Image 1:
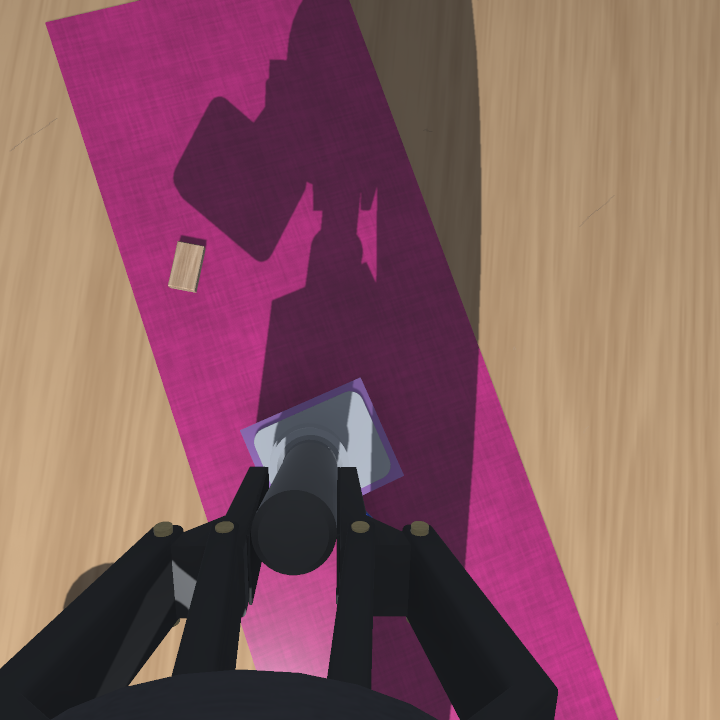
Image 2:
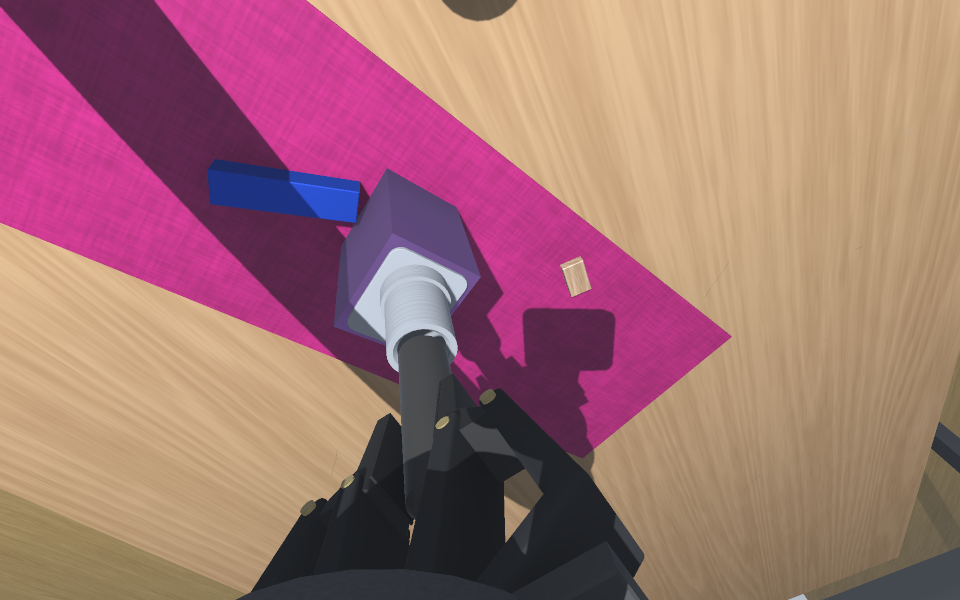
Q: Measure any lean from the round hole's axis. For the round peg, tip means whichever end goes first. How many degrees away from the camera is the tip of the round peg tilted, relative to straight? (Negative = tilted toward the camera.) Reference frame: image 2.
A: 7.9°

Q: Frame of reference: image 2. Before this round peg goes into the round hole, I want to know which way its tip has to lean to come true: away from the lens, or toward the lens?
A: Toward the lens

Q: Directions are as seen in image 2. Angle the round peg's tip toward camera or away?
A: toward
